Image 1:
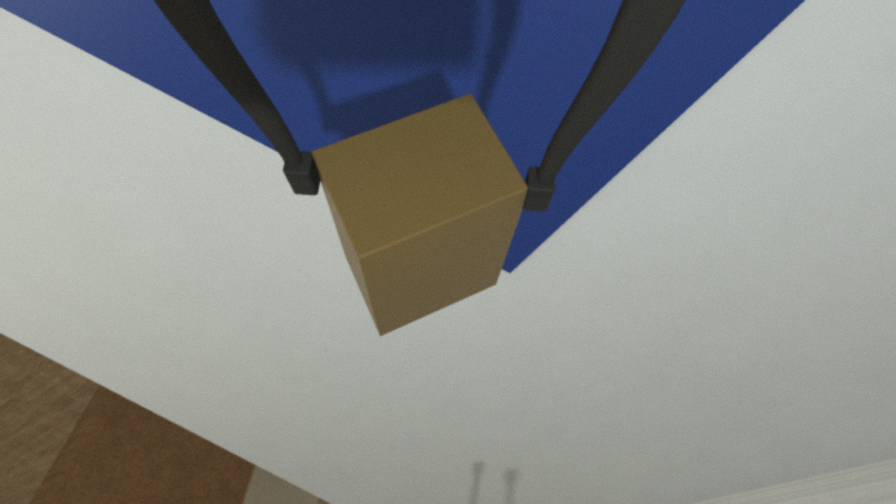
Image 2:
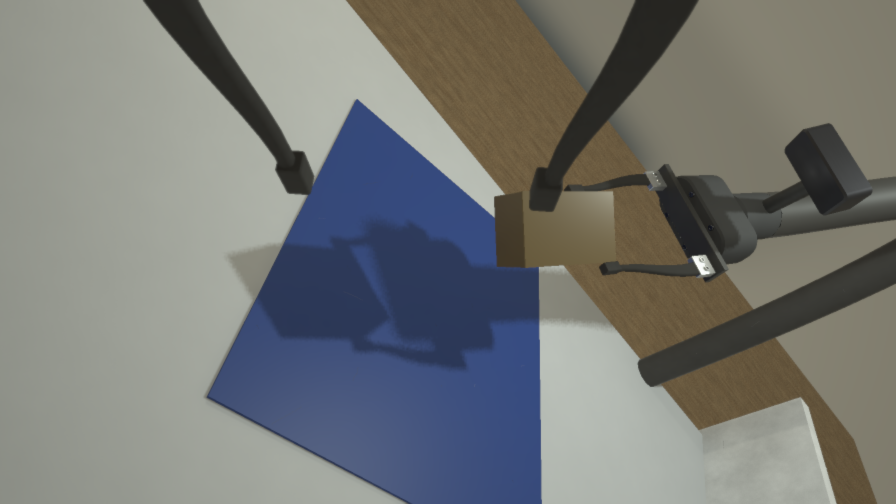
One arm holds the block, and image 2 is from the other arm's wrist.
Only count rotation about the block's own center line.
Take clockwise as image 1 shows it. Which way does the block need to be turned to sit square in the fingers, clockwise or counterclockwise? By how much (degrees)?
30 degrees clockwise

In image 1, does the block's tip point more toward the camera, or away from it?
away
